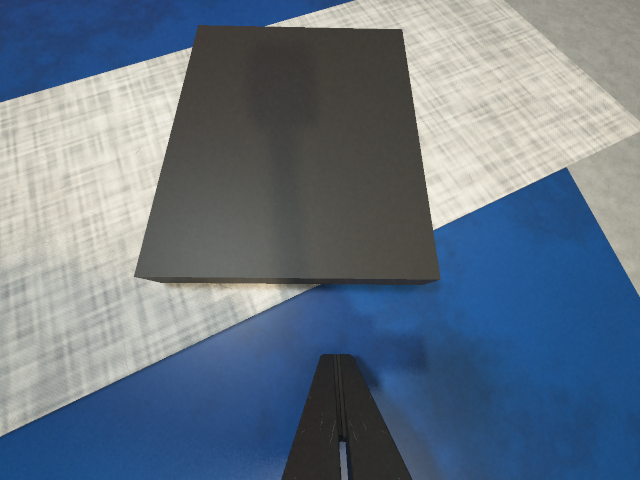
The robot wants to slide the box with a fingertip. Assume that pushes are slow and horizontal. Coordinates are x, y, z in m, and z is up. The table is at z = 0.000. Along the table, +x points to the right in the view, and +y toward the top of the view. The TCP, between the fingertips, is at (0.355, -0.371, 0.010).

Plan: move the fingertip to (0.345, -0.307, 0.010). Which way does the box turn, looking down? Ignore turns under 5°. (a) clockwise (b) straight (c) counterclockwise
b

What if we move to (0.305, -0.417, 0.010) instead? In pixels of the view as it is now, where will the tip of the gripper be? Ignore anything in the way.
(222, 473)
